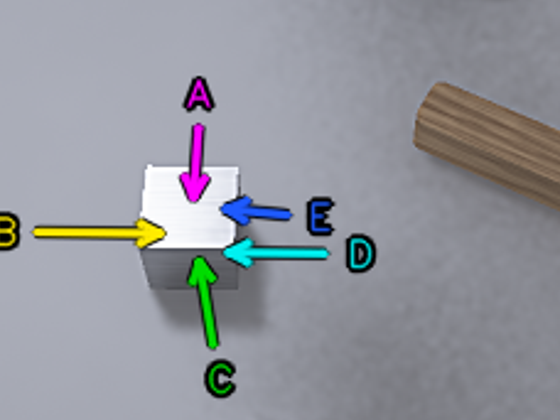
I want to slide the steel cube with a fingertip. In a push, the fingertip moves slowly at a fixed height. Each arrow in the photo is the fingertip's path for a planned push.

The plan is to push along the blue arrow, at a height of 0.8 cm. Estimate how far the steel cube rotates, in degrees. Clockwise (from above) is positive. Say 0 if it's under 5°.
-24
